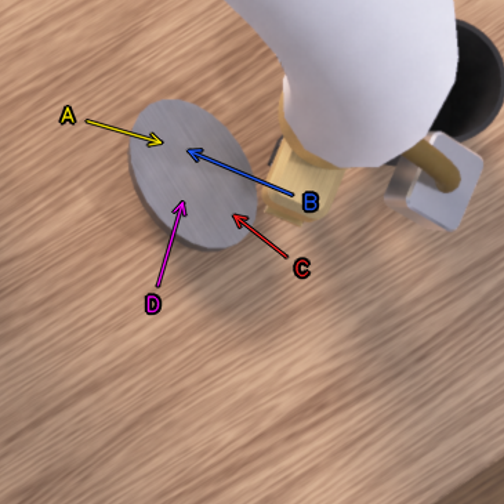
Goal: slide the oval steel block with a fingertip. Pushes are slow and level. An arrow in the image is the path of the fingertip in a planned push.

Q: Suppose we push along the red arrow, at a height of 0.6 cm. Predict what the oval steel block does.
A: It slides along with almost no turn.
